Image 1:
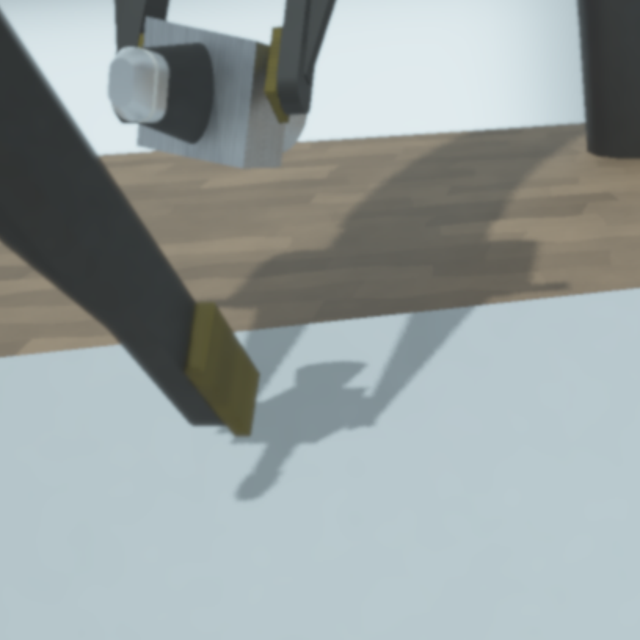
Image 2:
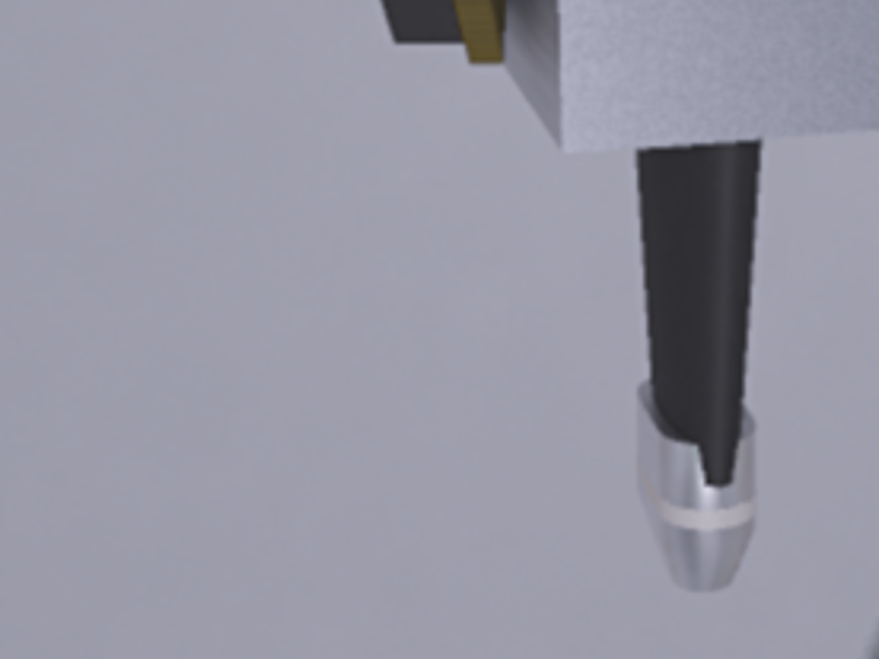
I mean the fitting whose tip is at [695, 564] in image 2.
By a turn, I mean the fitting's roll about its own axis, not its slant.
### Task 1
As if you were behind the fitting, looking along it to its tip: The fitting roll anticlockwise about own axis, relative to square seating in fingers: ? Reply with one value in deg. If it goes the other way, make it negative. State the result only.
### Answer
14
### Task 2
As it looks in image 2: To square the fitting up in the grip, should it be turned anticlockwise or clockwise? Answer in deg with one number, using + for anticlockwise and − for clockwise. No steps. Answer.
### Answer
-14
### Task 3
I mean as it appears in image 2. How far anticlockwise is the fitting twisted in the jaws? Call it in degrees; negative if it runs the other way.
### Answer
14
